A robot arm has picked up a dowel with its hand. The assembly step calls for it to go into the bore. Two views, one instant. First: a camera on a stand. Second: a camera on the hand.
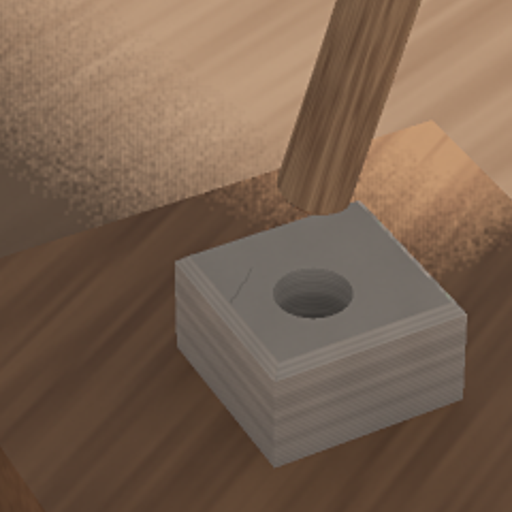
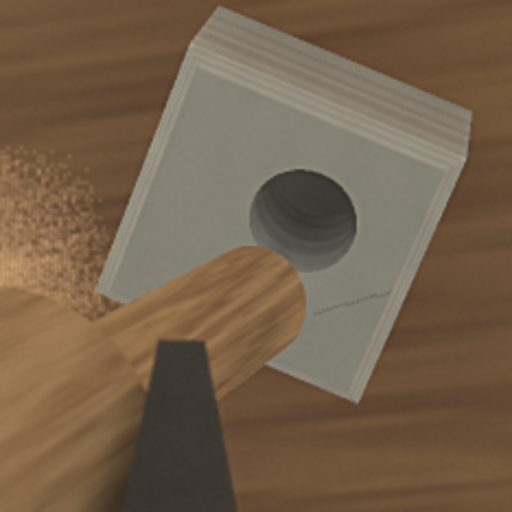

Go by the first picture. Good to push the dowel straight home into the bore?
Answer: Not yet. Swing the dowel's rear end 15.0° to the left, pivoting on its leading end. Move the dowel 3.0 mm toward the viewer. Then slide it straight in.

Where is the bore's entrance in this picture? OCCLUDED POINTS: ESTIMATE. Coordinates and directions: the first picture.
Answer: [313, 293]

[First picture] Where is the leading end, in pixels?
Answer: [311, 196]

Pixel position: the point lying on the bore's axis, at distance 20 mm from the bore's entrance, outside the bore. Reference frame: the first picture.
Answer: [314, 160]

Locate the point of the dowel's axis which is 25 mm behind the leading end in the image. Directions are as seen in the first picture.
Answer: [369, 29]

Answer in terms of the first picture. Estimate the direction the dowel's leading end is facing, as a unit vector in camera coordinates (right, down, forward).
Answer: [-0.28, 0.78, 0.57]

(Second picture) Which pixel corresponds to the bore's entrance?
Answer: [302, 221]

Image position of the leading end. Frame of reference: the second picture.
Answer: [256, 299]

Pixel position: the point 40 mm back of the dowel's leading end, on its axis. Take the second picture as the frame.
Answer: [39, 437]

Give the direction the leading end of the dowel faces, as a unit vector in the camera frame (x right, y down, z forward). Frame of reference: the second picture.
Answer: [0.29, -0.02, 0.96]

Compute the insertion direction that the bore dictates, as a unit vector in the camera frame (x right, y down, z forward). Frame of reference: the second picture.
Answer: [0.13, -0.23, 0.96]

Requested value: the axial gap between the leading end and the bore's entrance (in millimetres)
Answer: 12.6 mm

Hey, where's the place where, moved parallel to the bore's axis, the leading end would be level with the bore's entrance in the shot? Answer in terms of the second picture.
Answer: [279, 241]

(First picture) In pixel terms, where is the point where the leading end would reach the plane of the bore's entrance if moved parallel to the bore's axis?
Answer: [311, 278]

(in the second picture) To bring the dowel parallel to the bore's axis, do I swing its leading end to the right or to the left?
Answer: left

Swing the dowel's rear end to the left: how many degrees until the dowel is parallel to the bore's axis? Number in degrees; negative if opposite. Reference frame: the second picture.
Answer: -13.0

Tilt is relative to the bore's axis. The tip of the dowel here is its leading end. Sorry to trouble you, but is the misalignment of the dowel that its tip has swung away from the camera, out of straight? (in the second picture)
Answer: Yes
